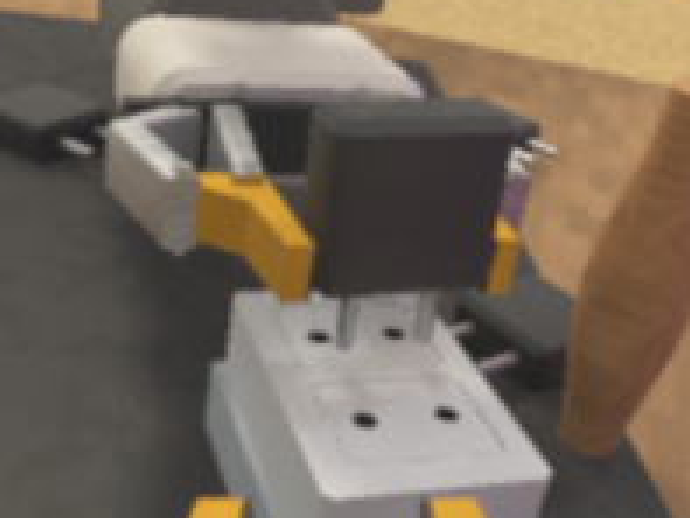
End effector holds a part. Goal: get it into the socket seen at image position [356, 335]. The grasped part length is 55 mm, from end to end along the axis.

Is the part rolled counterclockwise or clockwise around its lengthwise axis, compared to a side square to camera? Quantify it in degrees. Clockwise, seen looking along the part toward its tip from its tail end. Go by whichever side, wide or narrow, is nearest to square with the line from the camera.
26 degrees counterclockwise

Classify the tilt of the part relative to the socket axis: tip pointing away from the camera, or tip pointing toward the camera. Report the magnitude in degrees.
1 degree toward

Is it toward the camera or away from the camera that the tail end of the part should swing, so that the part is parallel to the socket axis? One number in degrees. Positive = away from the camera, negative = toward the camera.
-1

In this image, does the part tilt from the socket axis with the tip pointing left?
No

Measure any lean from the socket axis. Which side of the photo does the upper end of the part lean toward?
The left.
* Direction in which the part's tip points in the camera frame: [-0.10, 0.86, 0.50]
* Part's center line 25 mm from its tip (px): [397, 243]
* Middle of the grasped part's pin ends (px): [383, 343]

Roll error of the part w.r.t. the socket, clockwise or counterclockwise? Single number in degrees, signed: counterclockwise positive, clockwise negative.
2

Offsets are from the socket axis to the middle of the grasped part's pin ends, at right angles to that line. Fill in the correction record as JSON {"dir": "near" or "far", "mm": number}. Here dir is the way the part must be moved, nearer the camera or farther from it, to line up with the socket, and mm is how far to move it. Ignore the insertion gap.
{"dir": "far", "mm": 11.2}

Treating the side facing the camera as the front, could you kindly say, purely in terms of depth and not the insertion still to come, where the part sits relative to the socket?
In front of it
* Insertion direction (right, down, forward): [-0.15, 0.85, 0.51]
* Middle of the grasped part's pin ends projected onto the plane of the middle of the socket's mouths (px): [378, 365]
